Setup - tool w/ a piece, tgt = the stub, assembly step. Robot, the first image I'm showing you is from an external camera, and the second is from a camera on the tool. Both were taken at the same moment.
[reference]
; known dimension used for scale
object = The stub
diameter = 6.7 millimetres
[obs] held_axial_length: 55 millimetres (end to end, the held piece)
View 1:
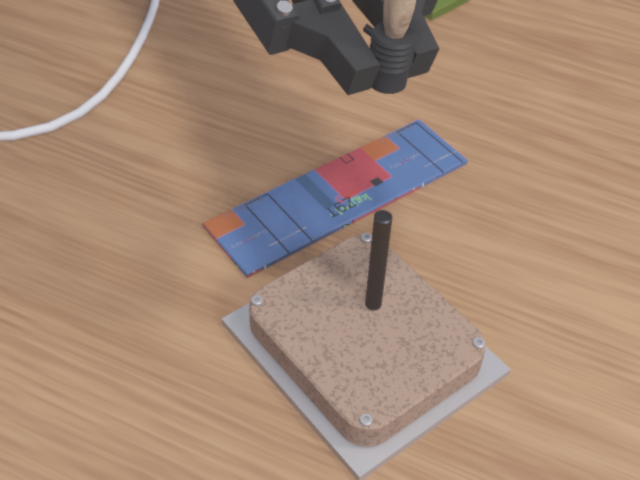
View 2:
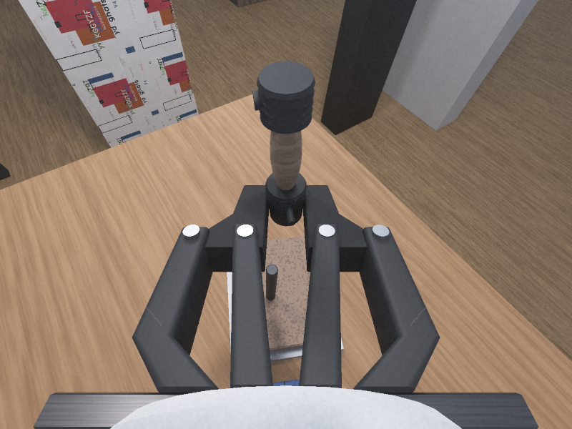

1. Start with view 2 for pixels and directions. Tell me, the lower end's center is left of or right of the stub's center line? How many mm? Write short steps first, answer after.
Lower end at [285, 212], stub at [271, 269]
Gap along the axis ≈ 60.9 mm
Pushed straight on, it lands at [279, 270]
Its miss has a component of 7.5 px right
Scale that way ≈ 1.8 px/mm
Offset = 7.5 / 1.8 = 4.2 mm
Answer: Right, 4.2 mm
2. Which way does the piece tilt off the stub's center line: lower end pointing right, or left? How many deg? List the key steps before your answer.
Lower end at [285, 212]
50 mm back along its center line: [285, 96]
If it were straight, that would be at [298, 96]
The difference has a component of 13.0 px left
At about 4.35 px/mm, that's 13.0 / 4.35 = 3.0 mm
Its top leans asin(3.0 / 50) = 3° that way, so its lower end points right
Answer: Right, 3°
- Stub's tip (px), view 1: [383, 215]
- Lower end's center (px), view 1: [386, 82]
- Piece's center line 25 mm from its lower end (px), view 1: [398, 11]
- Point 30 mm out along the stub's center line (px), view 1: [390, 153]
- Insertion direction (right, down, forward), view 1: [-0.03, 0.67, 0.74]
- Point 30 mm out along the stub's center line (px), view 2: [273, 246]
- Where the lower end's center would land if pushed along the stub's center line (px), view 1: [372, 218]
